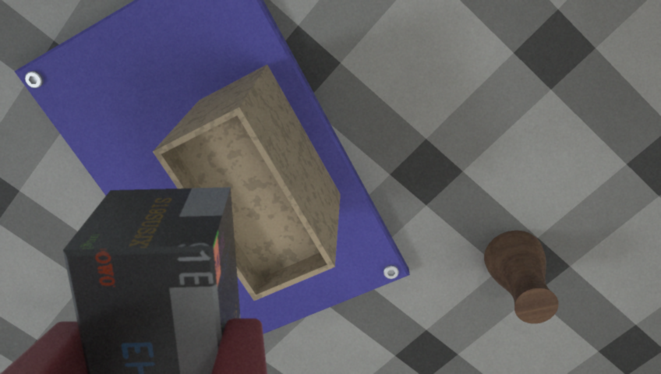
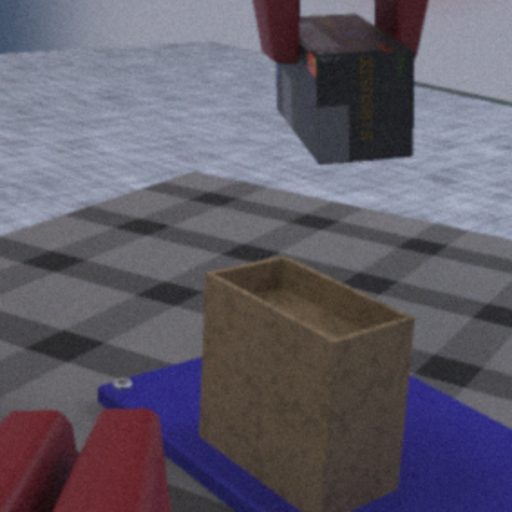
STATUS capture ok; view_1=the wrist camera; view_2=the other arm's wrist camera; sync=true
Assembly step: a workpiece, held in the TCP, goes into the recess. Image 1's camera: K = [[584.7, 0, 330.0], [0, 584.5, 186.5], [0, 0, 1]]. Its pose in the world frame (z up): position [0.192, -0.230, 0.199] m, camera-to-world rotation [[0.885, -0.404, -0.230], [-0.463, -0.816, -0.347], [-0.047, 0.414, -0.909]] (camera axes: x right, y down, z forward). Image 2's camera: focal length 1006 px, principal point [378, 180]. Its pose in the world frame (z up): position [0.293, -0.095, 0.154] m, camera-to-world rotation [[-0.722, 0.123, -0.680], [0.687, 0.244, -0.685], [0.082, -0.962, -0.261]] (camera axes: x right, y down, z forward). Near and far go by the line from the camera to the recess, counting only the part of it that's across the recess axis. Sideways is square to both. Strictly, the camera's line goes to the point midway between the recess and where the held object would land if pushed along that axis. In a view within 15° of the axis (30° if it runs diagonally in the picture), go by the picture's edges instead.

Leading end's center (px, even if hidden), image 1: [184, 296]
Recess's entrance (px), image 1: [247, 211]
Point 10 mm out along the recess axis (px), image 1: [240, 228]
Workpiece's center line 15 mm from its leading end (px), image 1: [169, 341]
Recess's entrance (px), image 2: [306, 294]
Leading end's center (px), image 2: [340, 133]
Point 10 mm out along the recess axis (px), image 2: [309, 258]
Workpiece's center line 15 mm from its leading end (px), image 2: [339, 74]
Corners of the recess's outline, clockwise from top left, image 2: [213, 273], [283, 258], [406, 316], [334, 338]
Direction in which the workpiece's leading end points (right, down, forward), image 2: [0.00, 0.94, 0.33]
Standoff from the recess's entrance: 44.0 mm
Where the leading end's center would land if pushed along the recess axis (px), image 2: [327, 297]
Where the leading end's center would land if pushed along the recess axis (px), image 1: [228, 202]
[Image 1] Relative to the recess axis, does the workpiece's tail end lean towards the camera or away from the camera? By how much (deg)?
5° towards
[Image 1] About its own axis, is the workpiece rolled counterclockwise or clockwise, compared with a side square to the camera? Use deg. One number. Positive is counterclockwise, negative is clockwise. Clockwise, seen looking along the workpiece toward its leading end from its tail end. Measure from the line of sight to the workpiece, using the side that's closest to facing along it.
21
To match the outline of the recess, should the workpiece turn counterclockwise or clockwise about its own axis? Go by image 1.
Counterclockwise
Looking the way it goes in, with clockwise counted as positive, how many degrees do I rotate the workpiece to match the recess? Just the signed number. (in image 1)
-27
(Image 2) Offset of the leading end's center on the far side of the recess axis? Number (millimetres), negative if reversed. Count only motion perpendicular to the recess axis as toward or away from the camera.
-1.2
